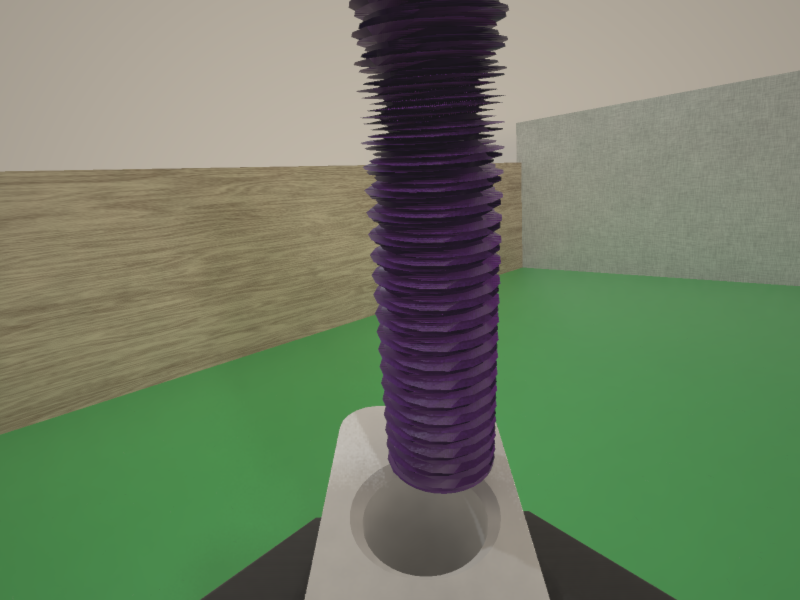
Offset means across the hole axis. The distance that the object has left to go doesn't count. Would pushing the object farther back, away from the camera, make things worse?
Yes
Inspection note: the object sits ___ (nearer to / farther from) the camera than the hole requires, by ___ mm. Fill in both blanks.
Farther from, 8.7 mm
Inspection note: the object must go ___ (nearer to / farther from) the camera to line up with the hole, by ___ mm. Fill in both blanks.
Nearer to, 8.7 mm
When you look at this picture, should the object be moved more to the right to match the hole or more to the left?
left
